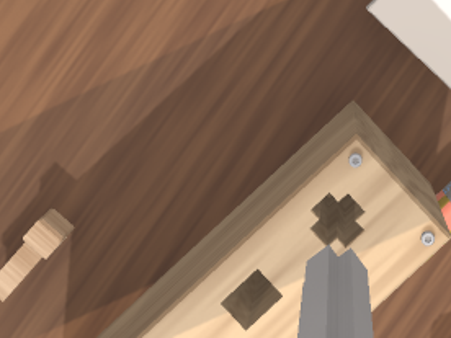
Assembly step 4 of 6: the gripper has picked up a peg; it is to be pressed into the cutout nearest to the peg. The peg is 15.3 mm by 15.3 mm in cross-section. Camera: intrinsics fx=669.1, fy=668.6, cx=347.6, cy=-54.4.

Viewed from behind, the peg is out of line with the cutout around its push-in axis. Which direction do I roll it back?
Counterclockwise
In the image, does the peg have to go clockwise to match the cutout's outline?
No.
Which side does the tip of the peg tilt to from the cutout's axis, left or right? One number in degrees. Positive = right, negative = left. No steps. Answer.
0
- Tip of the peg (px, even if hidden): (335, 274)
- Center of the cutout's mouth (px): (337, 220)
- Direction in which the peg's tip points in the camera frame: [-0.01, 0.01, 1.00]
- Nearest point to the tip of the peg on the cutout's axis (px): (337, 272)
